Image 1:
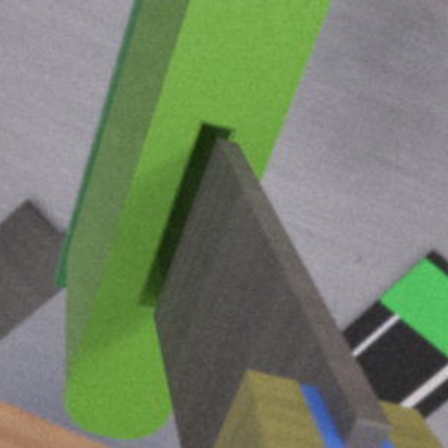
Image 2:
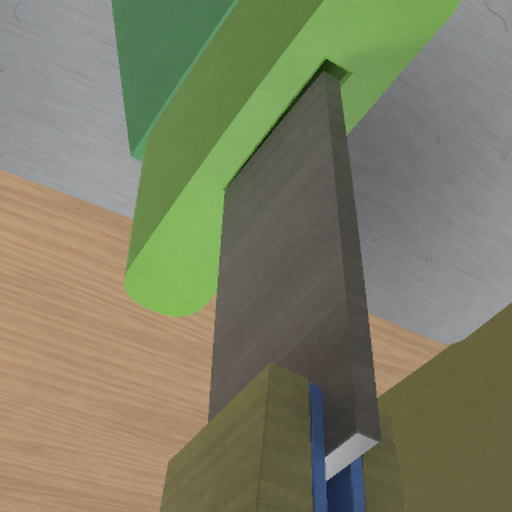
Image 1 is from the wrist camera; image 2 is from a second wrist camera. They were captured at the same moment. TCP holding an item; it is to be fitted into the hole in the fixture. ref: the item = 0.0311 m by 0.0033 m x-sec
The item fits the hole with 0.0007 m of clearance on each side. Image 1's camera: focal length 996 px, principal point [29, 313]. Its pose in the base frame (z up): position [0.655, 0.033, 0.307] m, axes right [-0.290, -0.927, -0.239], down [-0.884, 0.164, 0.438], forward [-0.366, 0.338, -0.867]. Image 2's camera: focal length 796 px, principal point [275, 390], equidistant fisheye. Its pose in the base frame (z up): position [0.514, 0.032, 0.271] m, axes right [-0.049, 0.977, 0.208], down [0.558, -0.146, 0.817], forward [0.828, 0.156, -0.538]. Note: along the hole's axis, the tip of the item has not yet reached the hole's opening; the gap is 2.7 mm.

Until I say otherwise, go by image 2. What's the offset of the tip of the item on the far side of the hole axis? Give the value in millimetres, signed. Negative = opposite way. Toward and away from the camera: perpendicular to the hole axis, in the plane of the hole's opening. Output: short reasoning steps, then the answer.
Image 2: tip at [278, 137], hole at [284, 132]
Image 1: tip at [193, 232], hole at [183, 223]
Let g be the gap along the axis, d the offset away from image 2's camera, and s the offset to the right in image 2
s ≈ -1.1 mm
In image 2 it looks 0.7 mm out along the axis: 0.52 g + 0.85 d + 0.01 s = 0.7
In image 1 it looks 1.7 mm out along the axis: 0.43 g - 0.89 d + 0.13 s = 1.7
Solving: g = 2.7 mm, d = -0.8 mm
Final answer: -0.8
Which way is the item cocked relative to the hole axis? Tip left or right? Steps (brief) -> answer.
Tip at [278, 137]
50 mm back along its center line: [280, 343]
If it were straight, that would be at [294, 339]
The difference has a component of 14.7 px left
At about 7.59 px/mm, that's 14.7 / 7.59 = 1.9 mm
Its back end leans asin(1.9 / 50) = 2° that way, so its tip points right
Final answer: right
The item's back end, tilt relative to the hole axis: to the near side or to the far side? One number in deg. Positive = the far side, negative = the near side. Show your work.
If it were straight, the item would be seen about 32° from end-on
It's seen about 33° from end-on
Its back end leans 33 - 32 = 1° to the far side, so its tip points to the near side
Final answer: 1
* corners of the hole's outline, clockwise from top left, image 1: [202, 124], [232, 132], [166, 312], [139, 306]
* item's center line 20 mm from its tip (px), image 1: [212, 290]
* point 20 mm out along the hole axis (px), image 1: [196, 282]
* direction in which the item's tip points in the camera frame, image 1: [0.01, -0.47, 0.88]
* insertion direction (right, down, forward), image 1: [0.04, -0.49, 0.87]
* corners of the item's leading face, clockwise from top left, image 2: [323, 70], [339, 79], [239, 198], [224, 190]
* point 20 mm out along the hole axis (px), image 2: [290, 196]
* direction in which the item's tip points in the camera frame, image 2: [0.00, -0.77, 0.63]
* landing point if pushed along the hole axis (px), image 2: [278, 129]
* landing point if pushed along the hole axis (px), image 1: [191, 225]
